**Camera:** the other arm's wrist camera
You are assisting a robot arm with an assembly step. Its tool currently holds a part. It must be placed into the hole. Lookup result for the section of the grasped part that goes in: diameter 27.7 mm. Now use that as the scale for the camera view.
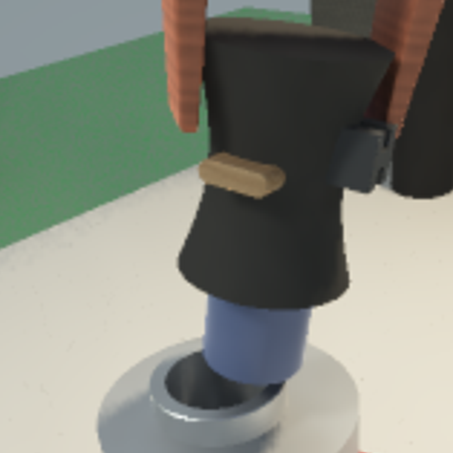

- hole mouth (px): (217, 376)
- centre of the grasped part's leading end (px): (252, 358)
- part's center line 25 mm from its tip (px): (263, 275)
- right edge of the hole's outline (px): (270, 370)
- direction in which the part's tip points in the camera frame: [-0.12, 0.82, 0.57]
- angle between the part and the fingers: 0.0°
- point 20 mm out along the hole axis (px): (209, 315)
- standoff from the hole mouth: 7 mm
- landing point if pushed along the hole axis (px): (254, 377)
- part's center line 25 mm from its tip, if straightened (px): (244, 277)
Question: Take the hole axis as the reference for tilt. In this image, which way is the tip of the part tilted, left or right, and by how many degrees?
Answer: Left, 11.1 degrees
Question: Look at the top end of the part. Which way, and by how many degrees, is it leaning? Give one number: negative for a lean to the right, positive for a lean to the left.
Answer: -11.1°
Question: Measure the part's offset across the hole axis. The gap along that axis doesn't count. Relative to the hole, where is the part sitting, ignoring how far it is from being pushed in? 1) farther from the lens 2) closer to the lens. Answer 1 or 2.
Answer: 2
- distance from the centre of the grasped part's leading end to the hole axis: 11 mm
